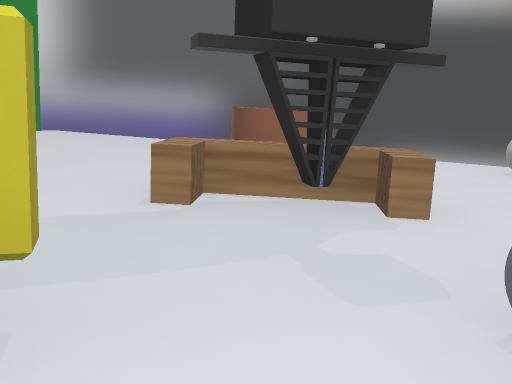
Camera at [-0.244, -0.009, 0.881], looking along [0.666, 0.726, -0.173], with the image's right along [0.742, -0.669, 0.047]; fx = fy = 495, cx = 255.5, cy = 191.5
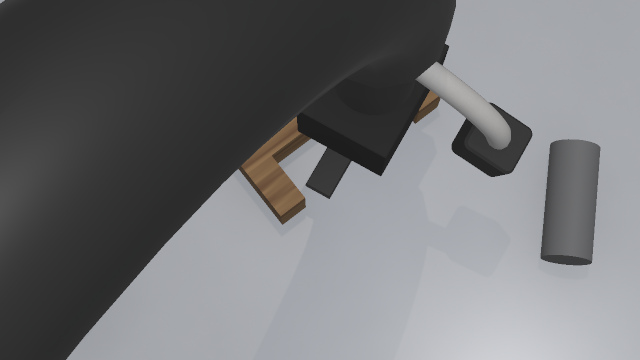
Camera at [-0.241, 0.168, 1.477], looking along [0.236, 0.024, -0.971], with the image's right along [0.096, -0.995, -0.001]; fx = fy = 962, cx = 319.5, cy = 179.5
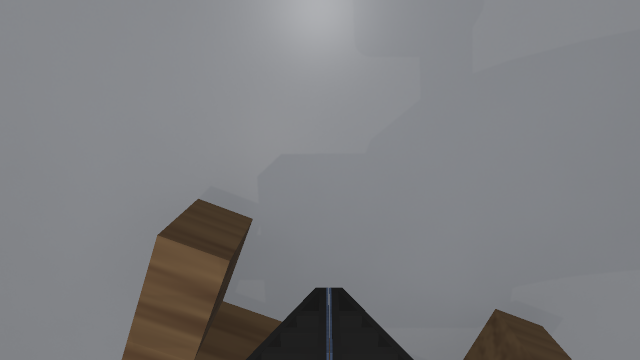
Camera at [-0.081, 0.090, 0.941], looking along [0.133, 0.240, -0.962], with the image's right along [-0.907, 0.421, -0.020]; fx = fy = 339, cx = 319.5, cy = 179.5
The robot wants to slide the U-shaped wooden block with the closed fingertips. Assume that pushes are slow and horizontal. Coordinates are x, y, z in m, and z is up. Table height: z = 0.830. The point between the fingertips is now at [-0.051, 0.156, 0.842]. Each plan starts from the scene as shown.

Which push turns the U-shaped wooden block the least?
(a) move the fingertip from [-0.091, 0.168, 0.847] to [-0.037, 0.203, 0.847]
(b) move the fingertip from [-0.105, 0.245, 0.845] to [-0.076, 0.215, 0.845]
(b)

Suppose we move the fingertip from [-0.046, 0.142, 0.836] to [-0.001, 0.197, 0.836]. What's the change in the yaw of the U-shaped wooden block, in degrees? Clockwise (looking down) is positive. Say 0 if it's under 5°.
-31

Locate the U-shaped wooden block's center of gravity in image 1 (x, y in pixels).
[289, 171]

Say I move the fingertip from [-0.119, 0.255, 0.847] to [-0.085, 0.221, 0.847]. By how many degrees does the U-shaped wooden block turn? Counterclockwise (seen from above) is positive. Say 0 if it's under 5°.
0

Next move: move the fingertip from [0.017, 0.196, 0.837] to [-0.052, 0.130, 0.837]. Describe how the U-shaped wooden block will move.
It slides, and turns clockwise by about 45° (seen from above).

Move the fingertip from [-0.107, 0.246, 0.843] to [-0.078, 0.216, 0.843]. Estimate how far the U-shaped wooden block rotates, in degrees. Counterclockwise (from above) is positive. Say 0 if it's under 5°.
0

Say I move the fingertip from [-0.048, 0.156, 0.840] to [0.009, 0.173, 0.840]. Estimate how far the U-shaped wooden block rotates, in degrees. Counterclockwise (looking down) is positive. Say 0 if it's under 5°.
25

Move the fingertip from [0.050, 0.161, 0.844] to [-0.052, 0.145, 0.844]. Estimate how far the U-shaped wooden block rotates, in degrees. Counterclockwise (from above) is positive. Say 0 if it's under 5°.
-41

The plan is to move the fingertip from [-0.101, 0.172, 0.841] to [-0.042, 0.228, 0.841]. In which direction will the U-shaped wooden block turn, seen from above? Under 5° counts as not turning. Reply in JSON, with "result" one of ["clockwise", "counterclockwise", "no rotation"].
{"result": "clockwise"}

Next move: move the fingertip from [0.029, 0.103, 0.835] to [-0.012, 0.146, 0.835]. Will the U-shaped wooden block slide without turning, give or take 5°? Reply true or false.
true

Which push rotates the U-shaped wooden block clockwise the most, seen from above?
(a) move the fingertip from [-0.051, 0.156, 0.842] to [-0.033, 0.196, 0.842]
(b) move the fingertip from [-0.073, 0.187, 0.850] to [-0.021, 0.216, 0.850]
(b)
